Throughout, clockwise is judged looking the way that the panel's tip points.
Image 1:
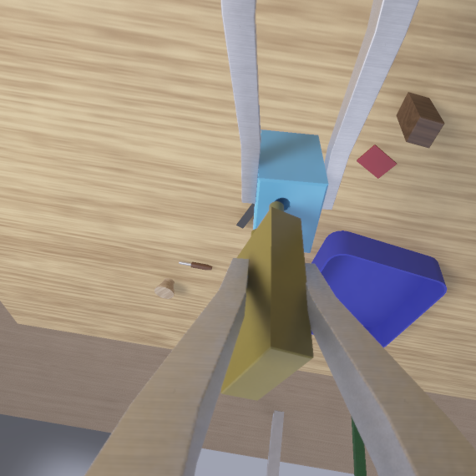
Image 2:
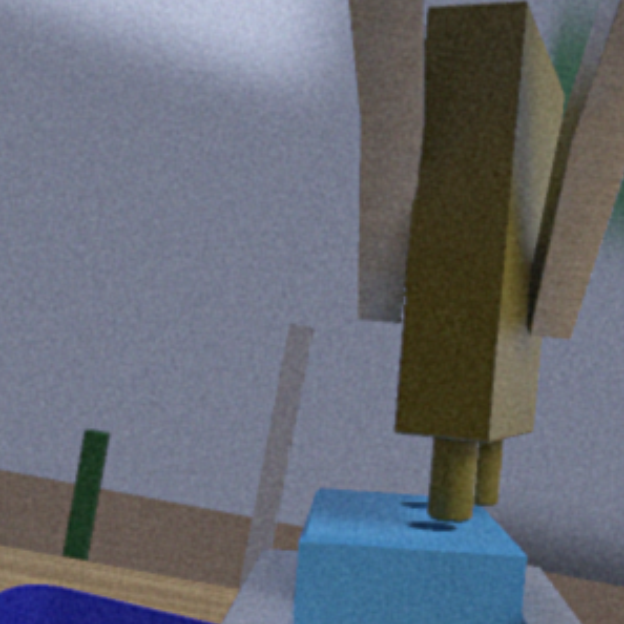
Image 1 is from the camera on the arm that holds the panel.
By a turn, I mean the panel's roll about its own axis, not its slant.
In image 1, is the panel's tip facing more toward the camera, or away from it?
Away
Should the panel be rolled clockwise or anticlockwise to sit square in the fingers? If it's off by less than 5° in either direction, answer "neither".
Anticlockwise
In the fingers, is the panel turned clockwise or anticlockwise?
Clockwise
